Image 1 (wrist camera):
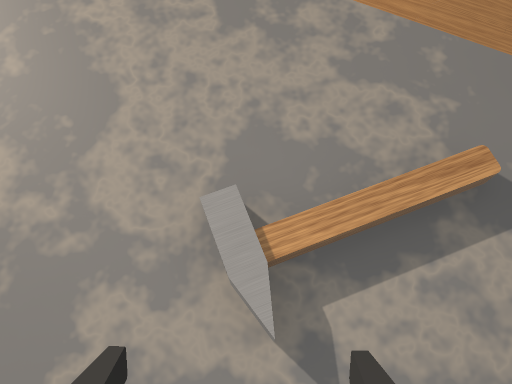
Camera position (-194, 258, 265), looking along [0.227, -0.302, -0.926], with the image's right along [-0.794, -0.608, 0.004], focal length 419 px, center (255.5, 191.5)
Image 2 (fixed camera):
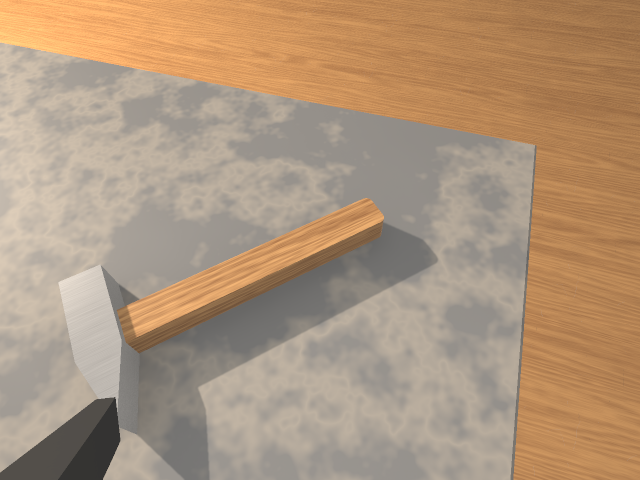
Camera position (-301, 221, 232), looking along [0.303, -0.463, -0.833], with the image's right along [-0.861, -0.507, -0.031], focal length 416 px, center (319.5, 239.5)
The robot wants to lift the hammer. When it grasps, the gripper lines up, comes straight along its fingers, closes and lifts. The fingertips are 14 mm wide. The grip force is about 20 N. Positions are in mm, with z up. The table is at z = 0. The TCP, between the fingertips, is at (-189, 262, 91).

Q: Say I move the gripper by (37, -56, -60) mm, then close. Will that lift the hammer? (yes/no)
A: no

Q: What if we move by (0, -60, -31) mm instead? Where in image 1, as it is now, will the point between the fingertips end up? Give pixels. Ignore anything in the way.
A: (315, 259)
